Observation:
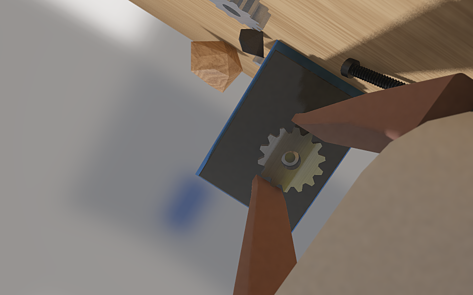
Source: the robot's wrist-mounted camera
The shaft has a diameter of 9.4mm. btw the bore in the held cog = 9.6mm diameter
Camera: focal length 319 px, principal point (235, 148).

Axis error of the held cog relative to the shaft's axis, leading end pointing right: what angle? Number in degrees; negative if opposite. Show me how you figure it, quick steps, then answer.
Leading end at (290, 158)
10 mm back along its center line: (291, 161)
If it were straight, that would be at (291, 161)
The difference has a component of 0.1 px left
At about 2.08 px/mm, that's 0.1 / 2.08 = 0.0 mm
Its tail end leans asin(0.0 / 10) = 0° that way
So: 0
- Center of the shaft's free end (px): (290, 157)
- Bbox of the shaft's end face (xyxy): [284, 152, 295, 162]
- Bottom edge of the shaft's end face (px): (289, 162)
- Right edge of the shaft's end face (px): (295, 157)
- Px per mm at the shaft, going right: 1.9
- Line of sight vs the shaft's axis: 10 degrees
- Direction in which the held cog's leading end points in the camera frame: [0.11, -0.14, 0.98]

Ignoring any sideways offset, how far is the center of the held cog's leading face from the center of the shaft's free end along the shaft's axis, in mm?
Can't tell exactly when looking along the axis: roughly 0 to 15 mm. A side view would settle it.
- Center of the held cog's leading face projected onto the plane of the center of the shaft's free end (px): (290, 157)
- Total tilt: 0 degrees
